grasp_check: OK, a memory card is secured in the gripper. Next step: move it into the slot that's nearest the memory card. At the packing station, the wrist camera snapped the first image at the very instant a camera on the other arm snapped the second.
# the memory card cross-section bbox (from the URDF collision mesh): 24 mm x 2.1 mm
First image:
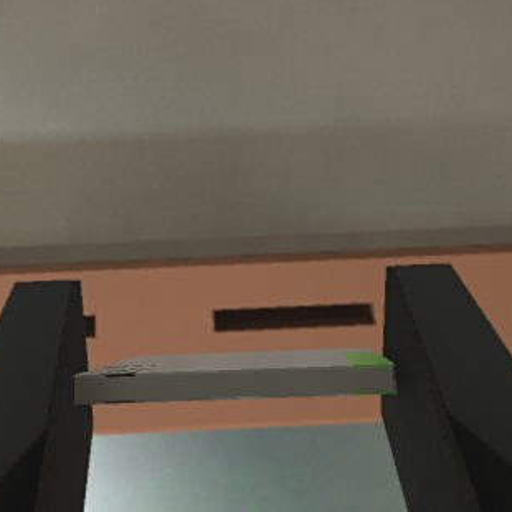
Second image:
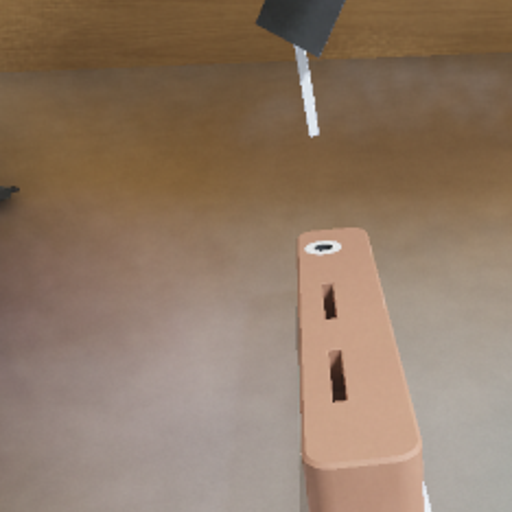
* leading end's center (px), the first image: (253, 362)
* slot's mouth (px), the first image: (294, 316)
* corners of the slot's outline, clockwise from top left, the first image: (213, 309), (374, 302), (375, 324), (214, 331)
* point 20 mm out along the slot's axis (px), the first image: (308, 328)
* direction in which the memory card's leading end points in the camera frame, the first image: [0.09, 0.23, 0.97]
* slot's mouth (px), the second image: (328, 300)
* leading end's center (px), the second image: (312, 120)
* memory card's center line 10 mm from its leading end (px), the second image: (305, 79)
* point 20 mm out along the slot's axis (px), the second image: (322, 235)
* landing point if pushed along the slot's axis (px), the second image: (331, 313)
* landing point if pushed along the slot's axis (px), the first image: (235, 321)

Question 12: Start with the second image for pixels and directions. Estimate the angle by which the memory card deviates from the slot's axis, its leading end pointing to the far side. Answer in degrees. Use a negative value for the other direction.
5.7

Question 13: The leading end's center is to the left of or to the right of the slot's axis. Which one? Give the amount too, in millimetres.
0 mm

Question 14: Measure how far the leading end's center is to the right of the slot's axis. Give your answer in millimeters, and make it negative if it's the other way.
0

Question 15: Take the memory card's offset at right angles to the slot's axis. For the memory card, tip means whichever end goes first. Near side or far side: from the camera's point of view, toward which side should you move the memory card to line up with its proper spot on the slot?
Far side

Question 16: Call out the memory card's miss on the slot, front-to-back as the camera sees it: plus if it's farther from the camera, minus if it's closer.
-9 mm

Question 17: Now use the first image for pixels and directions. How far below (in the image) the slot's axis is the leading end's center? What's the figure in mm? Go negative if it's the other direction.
1

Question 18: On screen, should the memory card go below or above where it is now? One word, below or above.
above
